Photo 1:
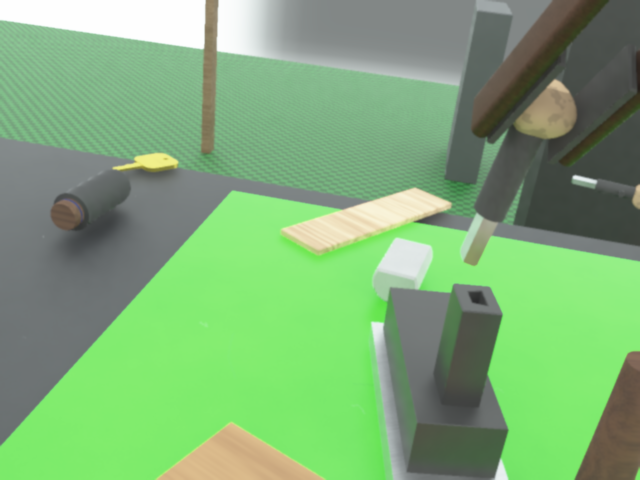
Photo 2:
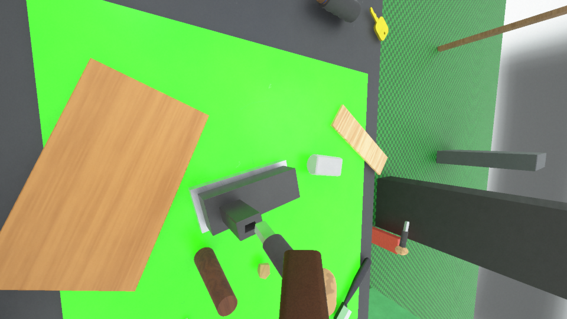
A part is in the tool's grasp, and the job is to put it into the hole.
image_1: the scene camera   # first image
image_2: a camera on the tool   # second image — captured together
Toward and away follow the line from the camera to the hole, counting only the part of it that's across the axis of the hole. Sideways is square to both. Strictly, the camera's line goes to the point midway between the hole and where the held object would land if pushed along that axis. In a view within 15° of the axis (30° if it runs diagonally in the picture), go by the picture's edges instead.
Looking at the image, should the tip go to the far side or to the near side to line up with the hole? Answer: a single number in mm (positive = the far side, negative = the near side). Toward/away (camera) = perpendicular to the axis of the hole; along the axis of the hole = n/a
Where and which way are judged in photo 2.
4.0
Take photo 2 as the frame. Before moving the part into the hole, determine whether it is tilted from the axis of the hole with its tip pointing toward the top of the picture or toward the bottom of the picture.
Up
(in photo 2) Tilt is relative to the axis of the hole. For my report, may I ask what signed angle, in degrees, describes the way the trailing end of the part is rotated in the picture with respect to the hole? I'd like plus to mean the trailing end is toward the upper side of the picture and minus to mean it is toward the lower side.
-10°
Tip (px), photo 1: [466, 259]
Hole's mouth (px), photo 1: [477, 297]
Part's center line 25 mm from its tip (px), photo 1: [498, 190]
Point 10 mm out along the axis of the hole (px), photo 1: [484, 270]
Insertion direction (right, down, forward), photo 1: [-0.10, 0.89, 0.44]
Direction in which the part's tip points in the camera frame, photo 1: [-0.27, 0.82, 0.51]
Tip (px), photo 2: [259, 224]
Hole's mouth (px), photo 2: [250, 226]
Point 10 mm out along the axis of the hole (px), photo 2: [257, 232]
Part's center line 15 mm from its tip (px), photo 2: [270, 239]
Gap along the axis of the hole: 12.6 mm
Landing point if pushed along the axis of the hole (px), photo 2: [251, 218]
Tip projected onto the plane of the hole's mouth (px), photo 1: [459, 293]
